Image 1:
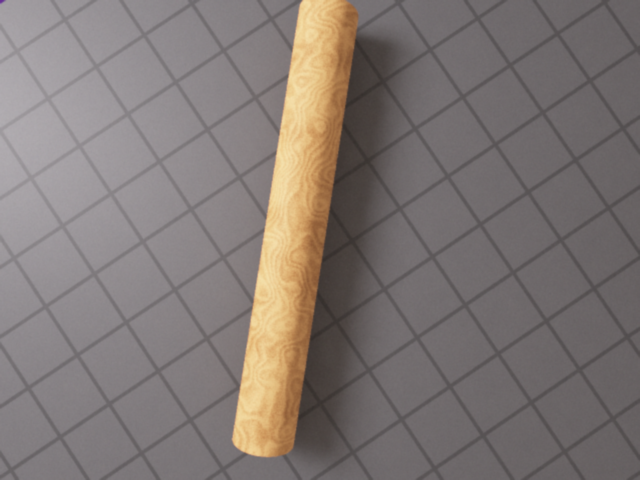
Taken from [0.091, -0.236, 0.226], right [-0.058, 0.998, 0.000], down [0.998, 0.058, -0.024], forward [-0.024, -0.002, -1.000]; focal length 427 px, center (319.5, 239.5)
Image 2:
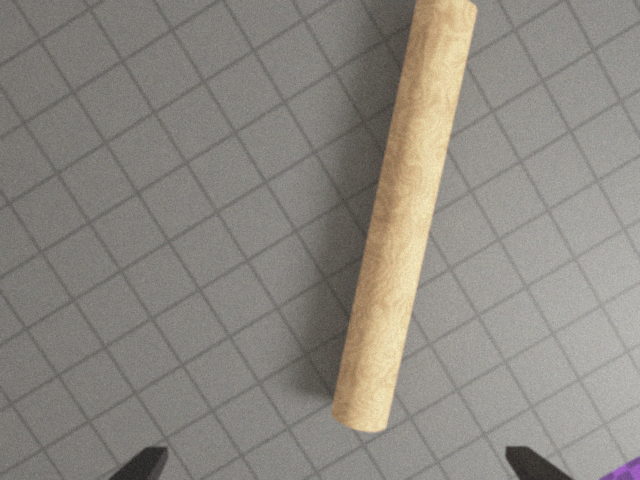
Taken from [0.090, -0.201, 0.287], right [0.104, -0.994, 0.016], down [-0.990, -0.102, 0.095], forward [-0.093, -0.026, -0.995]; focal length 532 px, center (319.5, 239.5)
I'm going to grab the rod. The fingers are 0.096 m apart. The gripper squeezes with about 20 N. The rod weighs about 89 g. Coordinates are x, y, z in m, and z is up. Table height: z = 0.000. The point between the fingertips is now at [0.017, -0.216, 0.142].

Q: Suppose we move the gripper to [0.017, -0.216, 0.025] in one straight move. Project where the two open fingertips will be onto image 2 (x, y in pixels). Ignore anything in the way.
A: [230, 337] and [421, 337]

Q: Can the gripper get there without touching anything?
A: Yes.

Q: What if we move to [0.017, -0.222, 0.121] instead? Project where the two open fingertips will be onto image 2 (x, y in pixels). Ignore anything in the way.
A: [205, 422] and [502, 422]

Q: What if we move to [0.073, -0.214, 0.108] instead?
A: [203, 244] and [488, 245]

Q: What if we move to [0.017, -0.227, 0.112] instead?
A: [225, 412] and [506, 411]

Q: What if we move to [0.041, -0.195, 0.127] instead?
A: [120, 345] and [433, 346]

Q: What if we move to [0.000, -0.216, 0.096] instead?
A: [197, 435] and [454, 435]
